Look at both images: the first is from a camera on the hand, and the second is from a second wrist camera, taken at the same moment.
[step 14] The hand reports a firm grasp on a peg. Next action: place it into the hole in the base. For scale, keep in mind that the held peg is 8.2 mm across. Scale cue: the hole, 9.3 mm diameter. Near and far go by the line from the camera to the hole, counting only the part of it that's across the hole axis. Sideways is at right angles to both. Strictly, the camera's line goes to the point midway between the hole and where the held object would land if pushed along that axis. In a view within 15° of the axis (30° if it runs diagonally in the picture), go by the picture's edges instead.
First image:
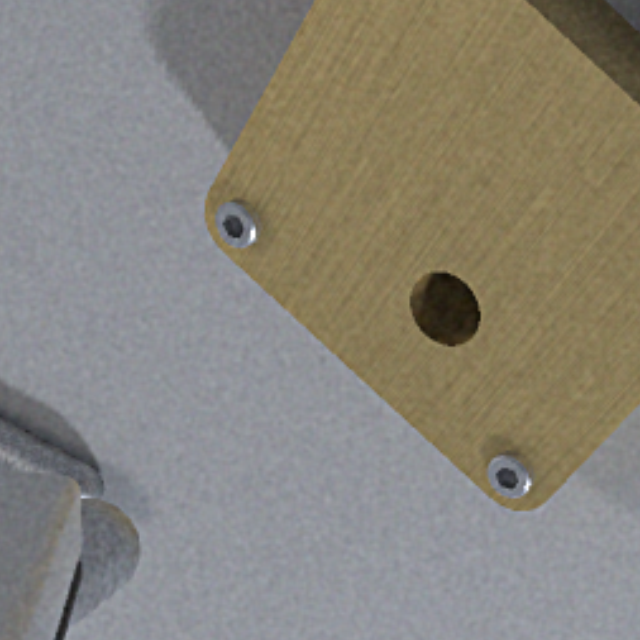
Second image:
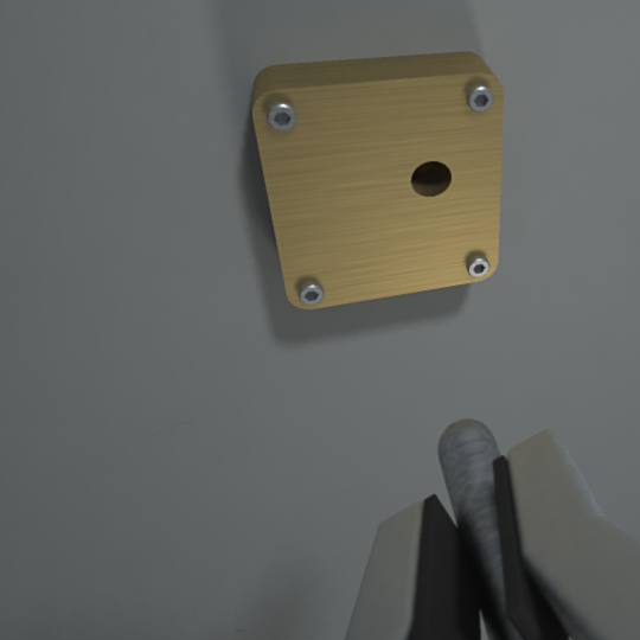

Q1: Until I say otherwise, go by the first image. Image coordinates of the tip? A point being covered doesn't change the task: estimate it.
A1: x=120, y=526

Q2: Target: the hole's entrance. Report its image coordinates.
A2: x=444, y=309

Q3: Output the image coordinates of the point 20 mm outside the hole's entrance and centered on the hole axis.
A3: x=361, y=377

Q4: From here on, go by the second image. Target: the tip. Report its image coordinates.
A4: x=459, y=425

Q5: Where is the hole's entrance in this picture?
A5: x=431, y=179

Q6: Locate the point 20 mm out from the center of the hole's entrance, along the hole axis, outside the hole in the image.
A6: x=451, y=228

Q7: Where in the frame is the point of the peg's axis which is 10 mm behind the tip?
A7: x=479, y=486

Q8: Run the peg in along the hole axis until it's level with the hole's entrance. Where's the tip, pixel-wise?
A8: x=388, y=188

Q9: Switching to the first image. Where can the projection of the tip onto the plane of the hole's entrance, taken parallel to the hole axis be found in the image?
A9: x=480, y=246

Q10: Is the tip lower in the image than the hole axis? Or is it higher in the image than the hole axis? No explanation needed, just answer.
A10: higher

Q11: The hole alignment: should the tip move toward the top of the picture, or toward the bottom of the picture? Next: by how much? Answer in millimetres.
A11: 3 mm down

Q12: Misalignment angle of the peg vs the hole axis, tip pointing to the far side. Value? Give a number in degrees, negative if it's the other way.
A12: -2

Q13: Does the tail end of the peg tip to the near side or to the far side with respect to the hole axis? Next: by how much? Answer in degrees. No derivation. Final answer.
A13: 2 deg to the far side

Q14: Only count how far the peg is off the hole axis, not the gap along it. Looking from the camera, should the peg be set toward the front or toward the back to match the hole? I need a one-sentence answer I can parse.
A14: It should be set toward the back.

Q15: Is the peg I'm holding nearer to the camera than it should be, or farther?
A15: It's nearer than it should be.
